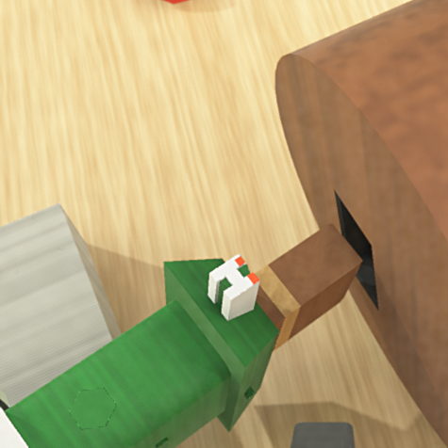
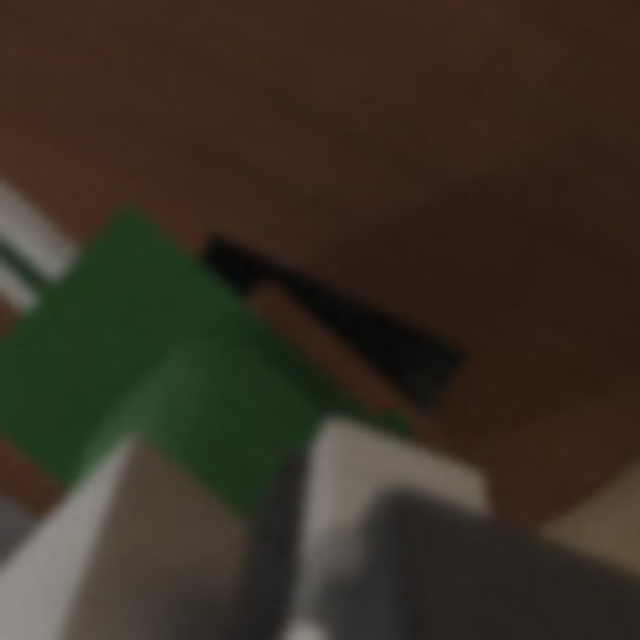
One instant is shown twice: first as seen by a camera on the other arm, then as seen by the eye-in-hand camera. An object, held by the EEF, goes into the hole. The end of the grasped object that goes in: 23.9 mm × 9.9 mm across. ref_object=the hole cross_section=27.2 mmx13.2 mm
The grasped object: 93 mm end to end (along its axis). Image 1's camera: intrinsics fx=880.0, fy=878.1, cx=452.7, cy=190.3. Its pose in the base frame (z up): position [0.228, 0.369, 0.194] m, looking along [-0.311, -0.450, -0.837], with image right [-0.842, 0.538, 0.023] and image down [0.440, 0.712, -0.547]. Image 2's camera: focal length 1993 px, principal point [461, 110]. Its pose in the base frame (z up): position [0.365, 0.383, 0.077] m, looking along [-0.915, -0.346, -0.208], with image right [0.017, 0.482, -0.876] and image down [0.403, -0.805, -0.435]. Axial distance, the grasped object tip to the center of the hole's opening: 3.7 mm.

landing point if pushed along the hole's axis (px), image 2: [326, 372]
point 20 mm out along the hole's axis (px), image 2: [298, 462]
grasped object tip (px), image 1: [338, 262]
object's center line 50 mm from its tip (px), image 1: [116, 419]

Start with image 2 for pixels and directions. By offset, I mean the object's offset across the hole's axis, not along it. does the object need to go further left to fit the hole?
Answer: yes

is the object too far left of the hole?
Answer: no
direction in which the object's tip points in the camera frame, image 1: [0.72, -0.51, 0.46]
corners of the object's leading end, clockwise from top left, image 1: [332, 223], [362, 260], [344, 297], [316, 263]
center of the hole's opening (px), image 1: [357, 253]
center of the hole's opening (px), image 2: [309, 347]
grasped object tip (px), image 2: [324, 391]
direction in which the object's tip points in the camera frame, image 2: [-0.03, -0.20, 0.98]

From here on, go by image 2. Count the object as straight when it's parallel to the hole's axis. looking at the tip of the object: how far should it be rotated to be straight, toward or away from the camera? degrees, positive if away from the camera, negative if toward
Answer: -12°
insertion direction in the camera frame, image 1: [0.84, -0.44, 0.31]

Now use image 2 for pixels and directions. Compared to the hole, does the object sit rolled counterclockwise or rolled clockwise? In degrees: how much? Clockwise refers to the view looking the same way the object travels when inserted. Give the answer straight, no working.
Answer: clockwise, 15 degrees

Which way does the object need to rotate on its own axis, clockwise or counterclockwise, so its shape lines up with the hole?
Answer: counterclockwise
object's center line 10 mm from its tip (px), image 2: [320, 428]

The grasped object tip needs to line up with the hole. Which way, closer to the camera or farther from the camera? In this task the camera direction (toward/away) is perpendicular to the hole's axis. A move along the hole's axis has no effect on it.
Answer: closer

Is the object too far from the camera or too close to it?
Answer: Too far from the camera, by 3 mm.
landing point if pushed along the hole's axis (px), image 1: [354, 253]
